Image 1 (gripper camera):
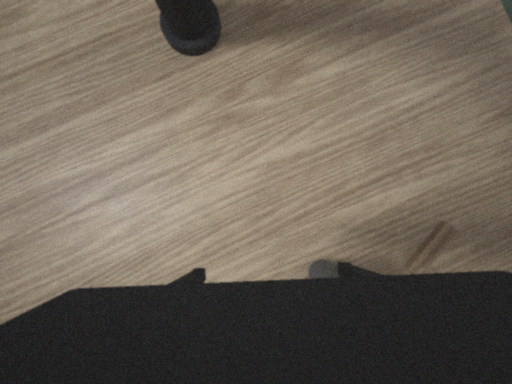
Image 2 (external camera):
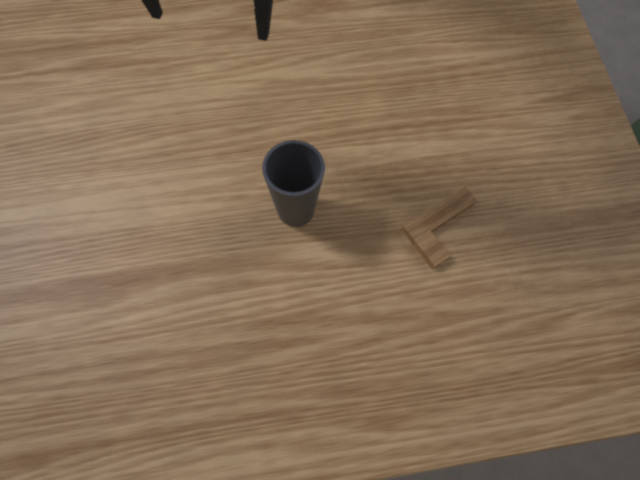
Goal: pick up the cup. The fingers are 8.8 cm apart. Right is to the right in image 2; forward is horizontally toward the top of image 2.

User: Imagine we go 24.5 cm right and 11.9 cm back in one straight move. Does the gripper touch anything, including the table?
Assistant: No.
